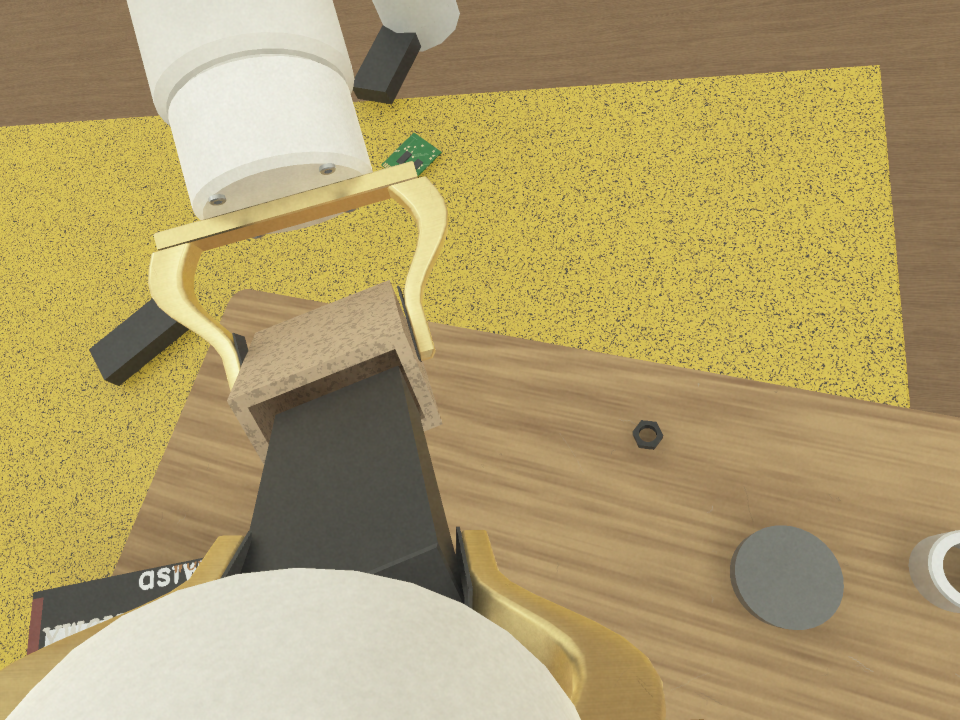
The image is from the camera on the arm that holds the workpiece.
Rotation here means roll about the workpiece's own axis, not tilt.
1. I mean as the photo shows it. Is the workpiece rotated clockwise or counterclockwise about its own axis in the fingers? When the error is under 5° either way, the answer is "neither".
Counterclockwise
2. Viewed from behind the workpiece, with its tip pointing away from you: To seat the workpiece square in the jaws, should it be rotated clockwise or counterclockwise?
Clockwise
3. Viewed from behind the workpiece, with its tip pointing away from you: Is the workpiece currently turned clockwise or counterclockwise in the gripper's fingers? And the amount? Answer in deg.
Counterclockwise, 22°
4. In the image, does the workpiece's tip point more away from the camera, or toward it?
Away
